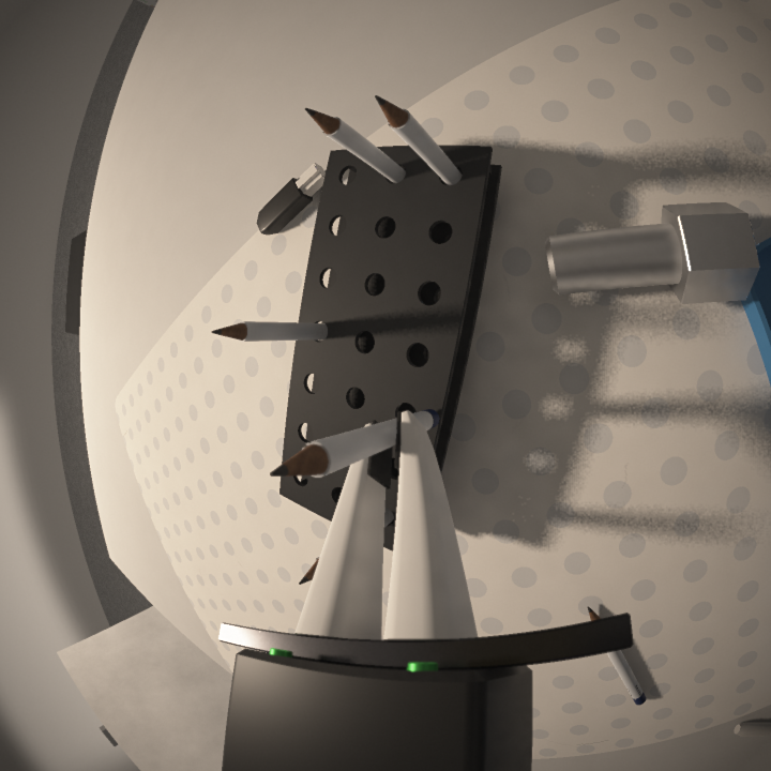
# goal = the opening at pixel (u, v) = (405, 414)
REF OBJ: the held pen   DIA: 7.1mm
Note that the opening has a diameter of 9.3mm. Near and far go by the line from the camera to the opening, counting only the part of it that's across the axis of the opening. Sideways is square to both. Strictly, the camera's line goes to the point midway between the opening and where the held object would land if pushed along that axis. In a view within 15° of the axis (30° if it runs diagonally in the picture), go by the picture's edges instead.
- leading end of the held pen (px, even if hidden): (430, 418)
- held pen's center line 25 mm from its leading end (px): (407, 427)
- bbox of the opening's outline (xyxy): [395, 402, 416, 426]
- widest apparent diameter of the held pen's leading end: 14 px
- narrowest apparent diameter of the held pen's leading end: 13 px
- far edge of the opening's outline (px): (396, 418)
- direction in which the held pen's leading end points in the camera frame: [0.40, -0.03, 0.92]
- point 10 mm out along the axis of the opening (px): (394, 419)
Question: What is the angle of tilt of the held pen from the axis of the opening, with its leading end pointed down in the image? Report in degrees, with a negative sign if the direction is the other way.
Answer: 2
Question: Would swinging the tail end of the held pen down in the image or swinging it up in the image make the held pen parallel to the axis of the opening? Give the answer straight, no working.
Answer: down
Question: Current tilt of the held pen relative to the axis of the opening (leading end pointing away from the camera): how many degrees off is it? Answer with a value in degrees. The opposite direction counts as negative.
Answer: 6
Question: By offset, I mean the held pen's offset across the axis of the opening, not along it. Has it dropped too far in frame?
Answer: Yes
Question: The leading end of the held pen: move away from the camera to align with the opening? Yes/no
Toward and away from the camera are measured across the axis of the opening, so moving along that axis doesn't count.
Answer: yes
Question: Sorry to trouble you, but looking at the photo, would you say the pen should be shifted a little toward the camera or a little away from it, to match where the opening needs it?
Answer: away
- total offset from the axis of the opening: 10.9 mm
